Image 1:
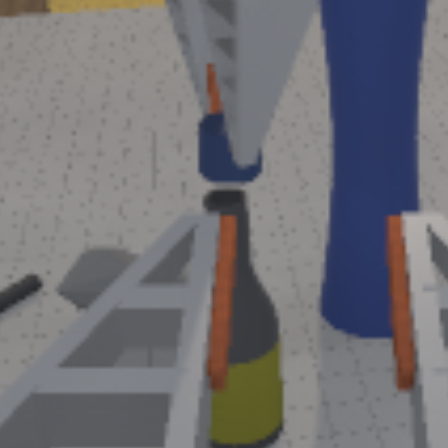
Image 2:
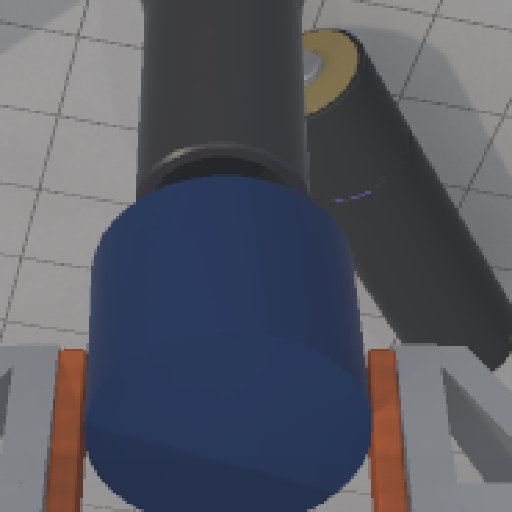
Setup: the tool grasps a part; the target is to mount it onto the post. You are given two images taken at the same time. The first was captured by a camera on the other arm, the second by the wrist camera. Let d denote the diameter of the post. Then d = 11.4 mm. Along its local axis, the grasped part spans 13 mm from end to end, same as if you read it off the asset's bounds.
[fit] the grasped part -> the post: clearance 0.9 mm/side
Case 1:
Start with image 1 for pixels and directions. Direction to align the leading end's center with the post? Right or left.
Left
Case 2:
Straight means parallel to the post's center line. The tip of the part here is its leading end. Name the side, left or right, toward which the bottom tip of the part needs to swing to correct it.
right
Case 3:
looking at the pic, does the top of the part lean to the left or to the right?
right
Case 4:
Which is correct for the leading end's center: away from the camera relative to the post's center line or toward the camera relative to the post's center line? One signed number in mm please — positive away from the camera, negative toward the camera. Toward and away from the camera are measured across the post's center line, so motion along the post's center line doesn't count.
0.4
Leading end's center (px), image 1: (229, 171)
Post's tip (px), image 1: (225, 196)
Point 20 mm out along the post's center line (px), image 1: (220, 125)
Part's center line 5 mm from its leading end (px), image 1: (230, 153)
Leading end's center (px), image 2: (222, 273)
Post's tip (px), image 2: (222, 207)
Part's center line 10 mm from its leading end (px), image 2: (227, 393)
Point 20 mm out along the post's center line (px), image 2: (221, 462)
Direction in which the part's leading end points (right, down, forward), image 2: [-0.03, -0.60, 0.80]
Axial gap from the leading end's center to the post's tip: 7.1 mm
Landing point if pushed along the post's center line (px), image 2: (223, 190)
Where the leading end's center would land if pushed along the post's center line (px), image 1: (231, 195)
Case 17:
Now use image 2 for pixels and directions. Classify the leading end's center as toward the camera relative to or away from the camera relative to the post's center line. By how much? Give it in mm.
Toward, 1.6 mm
